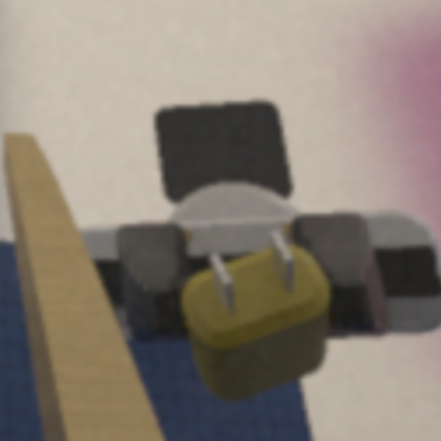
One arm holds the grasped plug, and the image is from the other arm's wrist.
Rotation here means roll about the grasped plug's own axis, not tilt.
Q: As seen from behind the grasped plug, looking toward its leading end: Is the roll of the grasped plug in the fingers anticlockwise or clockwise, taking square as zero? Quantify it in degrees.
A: 18° clockwise

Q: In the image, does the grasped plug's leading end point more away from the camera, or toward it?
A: Toward

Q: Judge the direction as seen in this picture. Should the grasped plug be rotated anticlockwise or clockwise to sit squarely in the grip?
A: Clockwise

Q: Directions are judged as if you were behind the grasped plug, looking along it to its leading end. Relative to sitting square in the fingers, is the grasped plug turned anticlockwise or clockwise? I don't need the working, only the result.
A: Clockwise

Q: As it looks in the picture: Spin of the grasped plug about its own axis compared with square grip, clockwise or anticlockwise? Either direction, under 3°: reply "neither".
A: Anticlockwise
